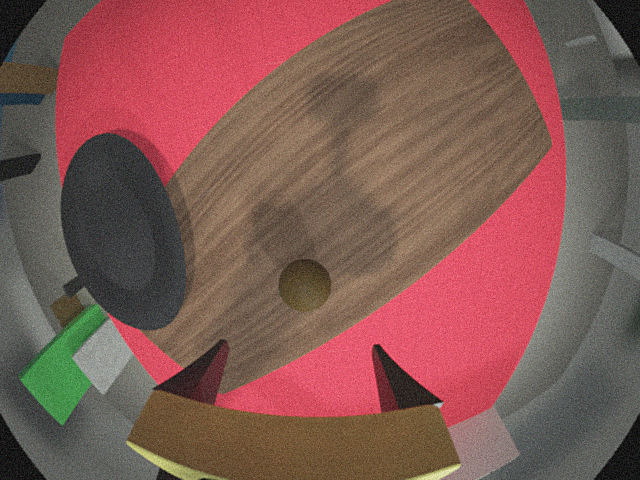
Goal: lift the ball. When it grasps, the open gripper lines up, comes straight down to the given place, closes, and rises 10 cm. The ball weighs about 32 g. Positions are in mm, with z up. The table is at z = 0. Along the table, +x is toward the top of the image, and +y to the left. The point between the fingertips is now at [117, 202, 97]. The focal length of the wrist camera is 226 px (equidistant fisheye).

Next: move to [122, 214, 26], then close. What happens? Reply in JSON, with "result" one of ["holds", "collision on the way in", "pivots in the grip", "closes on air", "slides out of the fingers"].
{"result": "holds"}

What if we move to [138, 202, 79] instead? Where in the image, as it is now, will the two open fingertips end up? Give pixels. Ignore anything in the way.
[230, 303] and [370, 306]

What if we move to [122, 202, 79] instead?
[234, 320] and [367, 323]

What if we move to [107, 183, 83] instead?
[262, 343] and [391, 342]

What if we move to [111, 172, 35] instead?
[286, 300] and [390, 299]

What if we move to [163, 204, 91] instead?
[213, 276] and [376, 280]

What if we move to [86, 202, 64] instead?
[248, 343] and [359, 346]

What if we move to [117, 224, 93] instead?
[201, 336] and [337, 346]
